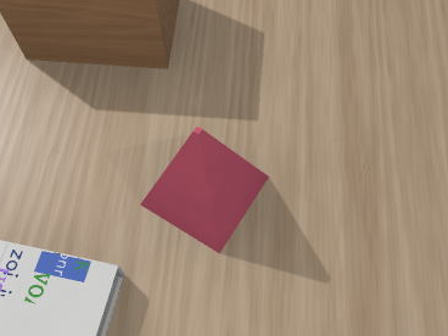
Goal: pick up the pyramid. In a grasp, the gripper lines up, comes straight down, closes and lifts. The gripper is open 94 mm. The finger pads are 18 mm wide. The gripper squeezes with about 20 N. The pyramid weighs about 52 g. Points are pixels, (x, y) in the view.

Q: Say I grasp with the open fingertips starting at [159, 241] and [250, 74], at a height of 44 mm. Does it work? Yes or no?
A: Yes
